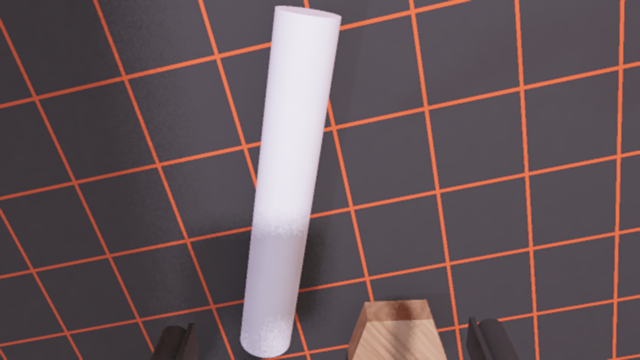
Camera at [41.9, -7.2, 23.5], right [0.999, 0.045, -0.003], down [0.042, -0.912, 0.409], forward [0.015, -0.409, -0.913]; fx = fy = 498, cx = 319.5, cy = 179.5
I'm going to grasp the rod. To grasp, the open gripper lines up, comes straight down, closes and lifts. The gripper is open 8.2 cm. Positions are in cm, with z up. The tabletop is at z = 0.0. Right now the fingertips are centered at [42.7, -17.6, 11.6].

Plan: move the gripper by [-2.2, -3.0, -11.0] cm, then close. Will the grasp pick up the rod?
Yes

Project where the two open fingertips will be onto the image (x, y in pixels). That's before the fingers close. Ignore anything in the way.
[206, 235] and [361, 231]

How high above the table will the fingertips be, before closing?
0.6 cm
